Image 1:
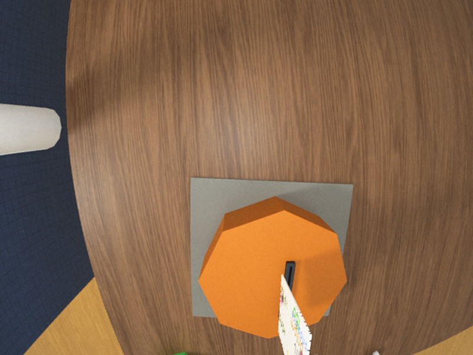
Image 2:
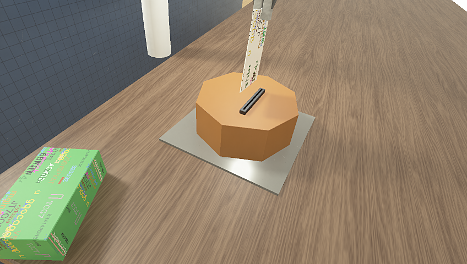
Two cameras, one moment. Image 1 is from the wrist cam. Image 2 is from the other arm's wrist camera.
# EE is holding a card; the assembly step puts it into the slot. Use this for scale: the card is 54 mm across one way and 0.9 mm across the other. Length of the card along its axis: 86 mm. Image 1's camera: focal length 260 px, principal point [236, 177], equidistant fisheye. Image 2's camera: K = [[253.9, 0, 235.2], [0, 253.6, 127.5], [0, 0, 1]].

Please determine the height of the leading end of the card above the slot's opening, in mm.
15.5 mm
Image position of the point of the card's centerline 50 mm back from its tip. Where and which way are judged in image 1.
[292, 338]
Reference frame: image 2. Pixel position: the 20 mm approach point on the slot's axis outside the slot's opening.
[255, 84]
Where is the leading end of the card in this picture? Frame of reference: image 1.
[280, 304]
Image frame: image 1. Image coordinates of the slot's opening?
[287, 293]
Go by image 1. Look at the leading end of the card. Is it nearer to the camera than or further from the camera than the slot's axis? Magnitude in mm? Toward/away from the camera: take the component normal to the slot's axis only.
Nearer, 3.0 mm
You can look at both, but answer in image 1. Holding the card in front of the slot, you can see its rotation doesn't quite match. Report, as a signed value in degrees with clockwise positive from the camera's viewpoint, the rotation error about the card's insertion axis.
-3 degrees
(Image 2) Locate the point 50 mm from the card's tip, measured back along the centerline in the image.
[256, 43]
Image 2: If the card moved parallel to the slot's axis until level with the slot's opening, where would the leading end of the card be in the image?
[247, 96]
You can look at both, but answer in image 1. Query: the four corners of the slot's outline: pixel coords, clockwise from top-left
[289, 266], [292, 266], [284, 317], [282, 317]
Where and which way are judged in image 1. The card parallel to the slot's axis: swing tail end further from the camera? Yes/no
Yes
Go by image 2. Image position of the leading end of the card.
[248, 85]
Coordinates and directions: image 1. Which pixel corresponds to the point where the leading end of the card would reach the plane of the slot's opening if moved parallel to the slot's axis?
[277, 293]
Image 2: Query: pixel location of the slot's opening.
[253, 98]
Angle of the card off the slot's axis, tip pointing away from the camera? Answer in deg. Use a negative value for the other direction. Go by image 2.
-9
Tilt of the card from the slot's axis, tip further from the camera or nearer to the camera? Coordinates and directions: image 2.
Nearer
